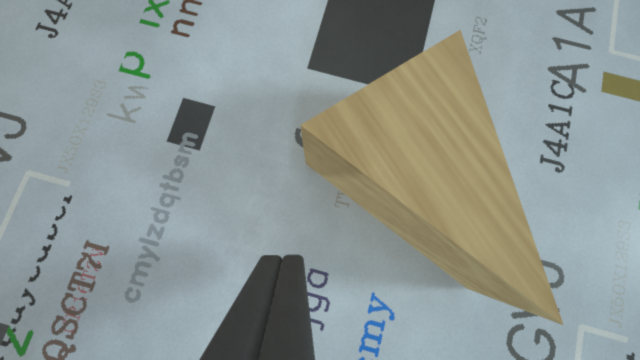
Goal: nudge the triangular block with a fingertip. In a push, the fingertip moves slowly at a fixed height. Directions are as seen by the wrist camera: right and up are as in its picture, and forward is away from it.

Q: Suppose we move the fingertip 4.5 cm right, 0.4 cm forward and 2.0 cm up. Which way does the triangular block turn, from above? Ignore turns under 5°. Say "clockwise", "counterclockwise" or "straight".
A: counterclockwise

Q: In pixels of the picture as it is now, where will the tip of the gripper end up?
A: (422, 205)
